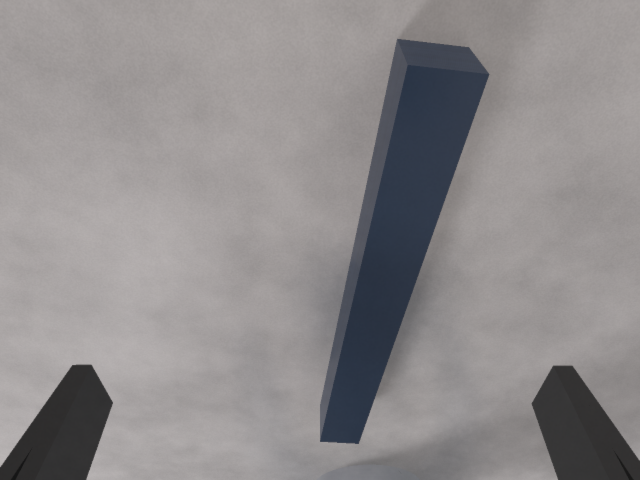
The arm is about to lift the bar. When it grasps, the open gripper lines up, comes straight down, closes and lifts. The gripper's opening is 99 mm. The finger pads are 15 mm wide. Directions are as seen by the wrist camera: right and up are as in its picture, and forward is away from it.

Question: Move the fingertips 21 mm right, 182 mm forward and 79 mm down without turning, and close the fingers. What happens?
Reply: It's held firmly, and lifts cleanly.

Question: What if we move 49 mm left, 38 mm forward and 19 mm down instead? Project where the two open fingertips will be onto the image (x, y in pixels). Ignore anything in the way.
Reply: (4, 407) and (323, 408)

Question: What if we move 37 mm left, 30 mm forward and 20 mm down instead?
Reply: (26, 420) and (364, 420)

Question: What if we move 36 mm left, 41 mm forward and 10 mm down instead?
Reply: (49, 373) and (362, 374)
